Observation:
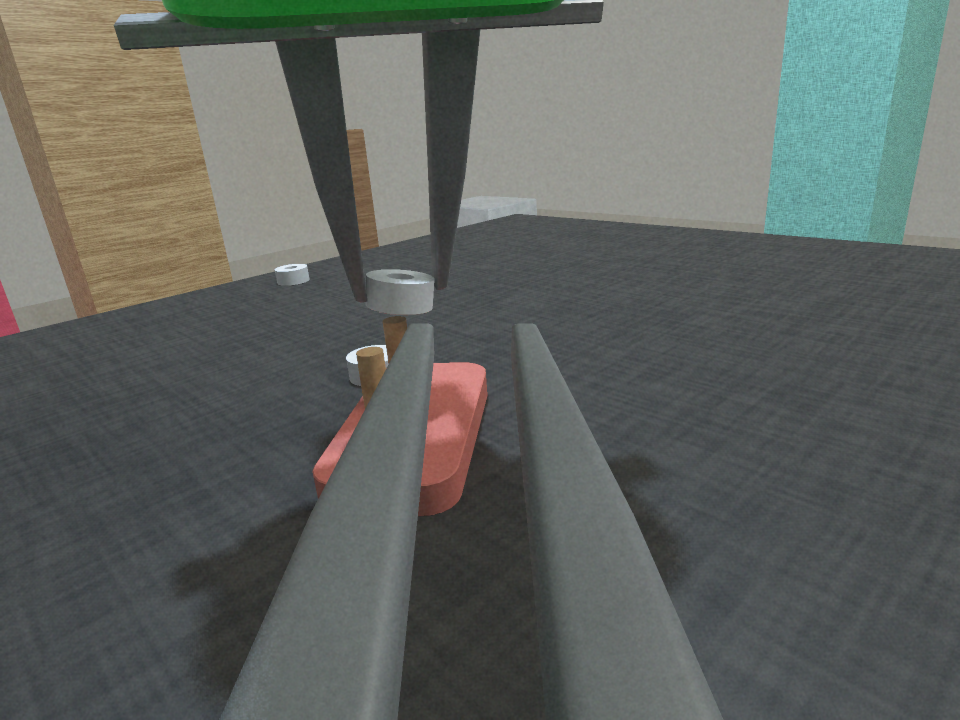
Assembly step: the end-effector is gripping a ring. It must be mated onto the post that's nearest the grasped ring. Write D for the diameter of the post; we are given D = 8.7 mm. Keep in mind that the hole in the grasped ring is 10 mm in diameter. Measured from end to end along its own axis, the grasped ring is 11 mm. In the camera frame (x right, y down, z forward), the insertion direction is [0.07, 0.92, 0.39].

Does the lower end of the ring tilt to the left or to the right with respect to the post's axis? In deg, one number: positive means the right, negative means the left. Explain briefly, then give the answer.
Lower end at (399, 306)
10 mm back along its center line: (400, 279)
If it were straight, that would be at (395, 280)
The difference has a component of 4.6 px to the right
At about 2.77 px/mm, that's 4.6 / 2.77 = 1.7 mm
Its top leans asin(1.7 / 10) = 10° that way, so its lower end points to the left
Answer: -10
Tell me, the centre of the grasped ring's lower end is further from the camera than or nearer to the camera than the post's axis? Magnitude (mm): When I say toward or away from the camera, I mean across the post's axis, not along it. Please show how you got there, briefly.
Lower end at (399, 306), post at (394, 319)
Gap along the axis ≈ 3.9 mm
Pushed straight on, it lands at (400, 316)
Its miss has a component of 2.4 px further from the camera
Scale that way ≈ 0.81 px/mm
Offset = 2.4 / 0.81 = 3.0 mm
Answer: Further, 3.0 mm
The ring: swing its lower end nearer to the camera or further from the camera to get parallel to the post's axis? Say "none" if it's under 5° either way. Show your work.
Lower end at (399, 306)
10 mm back along its center line: (400, 279)
If it were straight, that would be at (395, 280)
The difference has a component of 0.2 px further from the camera
At about 0.67 px/mm, that's 0.2 / 0.67 = 0.3 mm
Its top leans asin(0.3 / 10) = 2° that way, so its lower end points nearer to the camera
Answer: none
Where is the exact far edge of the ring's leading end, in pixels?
(397, 298)
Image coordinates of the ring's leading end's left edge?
(365, 304)
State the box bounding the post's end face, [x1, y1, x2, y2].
[382, 316, 406, 323]
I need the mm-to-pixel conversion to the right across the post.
2.7
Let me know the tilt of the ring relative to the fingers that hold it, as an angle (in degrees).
20°
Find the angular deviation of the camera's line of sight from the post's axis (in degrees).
73°
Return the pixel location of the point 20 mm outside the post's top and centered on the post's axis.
(387, 266)
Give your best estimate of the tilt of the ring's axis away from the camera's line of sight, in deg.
76°
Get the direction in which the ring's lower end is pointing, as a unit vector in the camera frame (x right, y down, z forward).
[-0.09, 0.94, 0.34]
